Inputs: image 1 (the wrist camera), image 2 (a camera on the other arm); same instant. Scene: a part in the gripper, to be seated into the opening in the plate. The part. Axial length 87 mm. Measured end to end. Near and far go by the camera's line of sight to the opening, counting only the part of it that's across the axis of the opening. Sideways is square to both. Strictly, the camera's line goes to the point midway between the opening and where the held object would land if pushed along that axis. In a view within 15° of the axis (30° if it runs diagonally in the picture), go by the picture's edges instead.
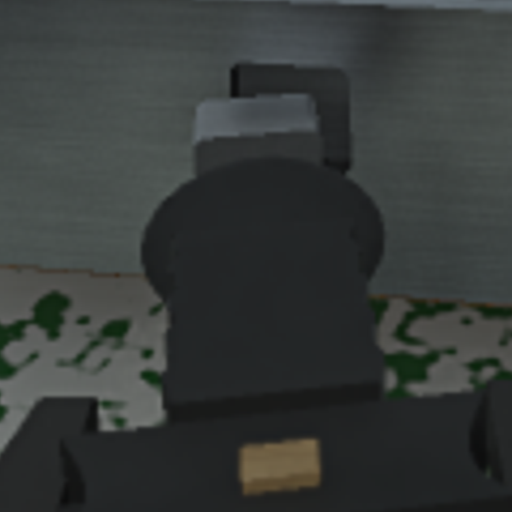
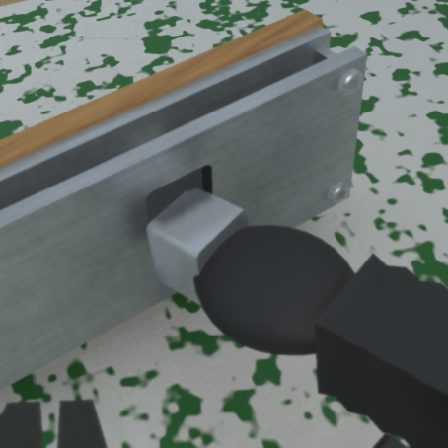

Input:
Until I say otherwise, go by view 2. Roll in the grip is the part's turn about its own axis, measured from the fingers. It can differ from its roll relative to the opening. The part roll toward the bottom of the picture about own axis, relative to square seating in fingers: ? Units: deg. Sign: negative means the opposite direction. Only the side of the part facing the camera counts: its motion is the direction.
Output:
0.4
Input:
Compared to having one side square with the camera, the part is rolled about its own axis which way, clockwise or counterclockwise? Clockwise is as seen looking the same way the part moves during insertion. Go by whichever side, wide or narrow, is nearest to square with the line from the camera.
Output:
Clockwise
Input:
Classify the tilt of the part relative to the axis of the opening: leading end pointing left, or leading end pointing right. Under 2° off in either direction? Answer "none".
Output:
Left
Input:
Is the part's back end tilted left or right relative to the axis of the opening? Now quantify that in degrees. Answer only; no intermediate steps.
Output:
17.4° right
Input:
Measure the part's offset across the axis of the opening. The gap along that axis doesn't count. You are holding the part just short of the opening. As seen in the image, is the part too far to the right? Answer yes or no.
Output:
No
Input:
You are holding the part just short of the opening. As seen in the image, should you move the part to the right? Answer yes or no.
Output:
Yes
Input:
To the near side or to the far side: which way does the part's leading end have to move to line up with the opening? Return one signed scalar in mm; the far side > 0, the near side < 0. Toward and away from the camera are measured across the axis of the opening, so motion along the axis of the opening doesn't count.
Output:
-0.8
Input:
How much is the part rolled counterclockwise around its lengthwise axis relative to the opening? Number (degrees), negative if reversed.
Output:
0.7
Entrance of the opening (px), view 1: (291, 119)
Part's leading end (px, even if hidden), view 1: (257, 145)
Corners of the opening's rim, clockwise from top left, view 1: (228, 61), (348, 67), (352, 175), (236, 168)
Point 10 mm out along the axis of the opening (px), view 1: (275, 154)
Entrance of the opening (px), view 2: (181, 206)
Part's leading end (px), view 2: (171, 230)
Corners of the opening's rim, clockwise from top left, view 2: (145, 194), (211, 161), (213, 216), (151, 248)
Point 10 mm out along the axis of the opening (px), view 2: (206, 232)
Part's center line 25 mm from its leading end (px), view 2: (262, 278)
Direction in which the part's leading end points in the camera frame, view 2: [-0.69, -0.27, 0.67]
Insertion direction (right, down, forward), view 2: [-0.48, -0.49, 0.73]
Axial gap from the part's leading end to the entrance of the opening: 2.8 mm
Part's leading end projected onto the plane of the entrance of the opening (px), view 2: (165, 223)
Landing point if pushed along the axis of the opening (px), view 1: (262, 135)
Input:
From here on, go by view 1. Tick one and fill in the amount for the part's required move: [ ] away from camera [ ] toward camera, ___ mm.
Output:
Toward camera, 4.7 mm
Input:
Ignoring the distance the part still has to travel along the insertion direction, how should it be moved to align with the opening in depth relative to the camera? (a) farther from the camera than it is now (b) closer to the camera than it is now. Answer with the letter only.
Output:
b
